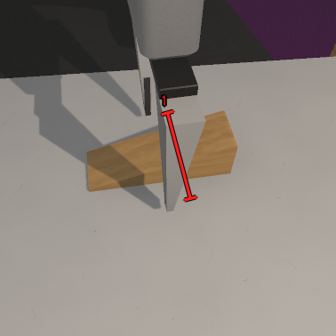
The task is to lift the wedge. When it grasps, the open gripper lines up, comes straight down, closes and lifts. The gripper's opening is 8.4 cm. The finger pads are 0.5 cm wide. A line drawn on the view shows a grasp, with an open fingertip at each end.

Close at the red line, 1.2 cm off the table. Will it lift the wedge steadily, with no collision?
Yes
